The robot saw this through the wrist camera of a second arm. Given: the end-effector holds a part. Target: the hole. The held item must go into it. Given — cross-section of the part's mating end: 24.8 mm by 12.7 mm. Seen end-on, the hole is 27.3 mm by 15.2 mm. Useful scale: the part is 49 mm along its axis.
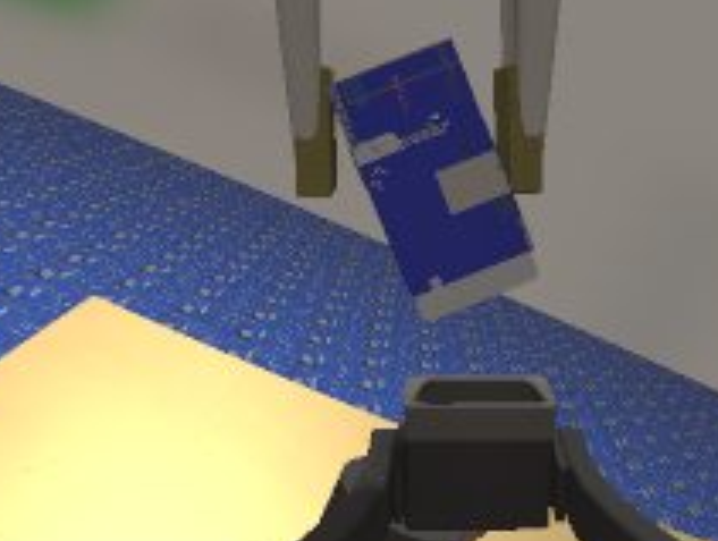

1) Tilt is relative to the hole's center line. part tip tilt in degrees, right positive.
22
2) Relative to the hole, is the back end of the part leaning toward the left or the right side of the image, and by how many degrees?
Toward the left side, 22 degrees
